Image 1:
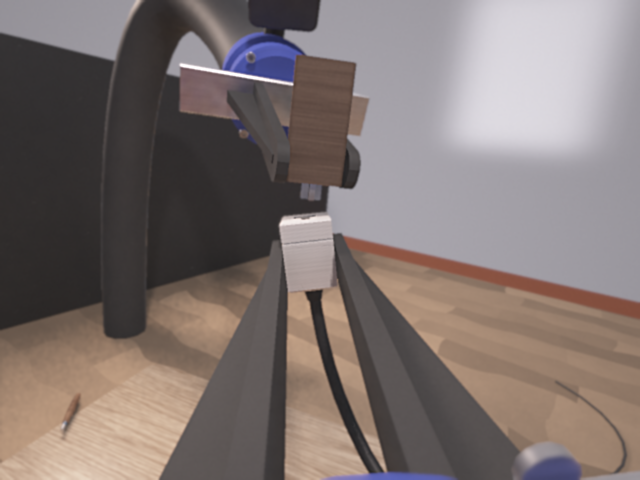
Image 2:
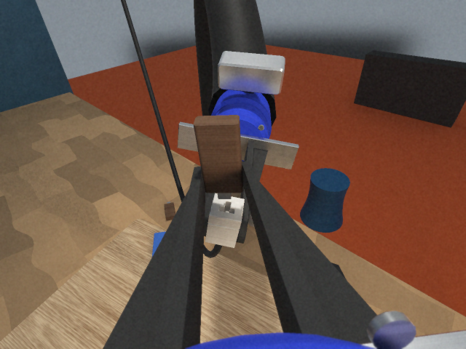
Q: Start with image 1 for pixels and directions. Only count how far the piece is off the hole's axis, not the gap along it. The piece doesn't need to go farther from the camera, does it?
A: Yes, it does.

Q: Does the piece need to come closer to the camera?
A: No.

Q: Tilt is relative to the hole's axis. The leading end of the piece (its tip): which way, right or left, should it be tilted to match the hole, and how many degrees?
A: Right, 13°

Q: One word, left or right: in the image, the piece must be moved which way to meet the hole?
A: left
